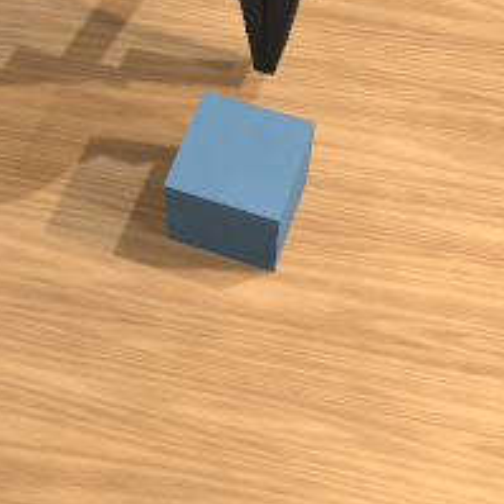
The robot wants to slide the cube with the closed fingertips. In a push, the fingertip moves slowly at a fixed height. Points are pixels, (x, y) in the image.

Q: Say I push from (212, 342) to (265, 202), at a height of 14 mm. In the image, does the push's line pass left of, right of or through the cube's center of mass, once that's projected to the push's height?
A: Right of it

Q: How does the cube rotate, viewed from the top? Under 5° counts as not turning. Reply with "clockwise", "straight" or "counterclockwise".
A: counterclockwise
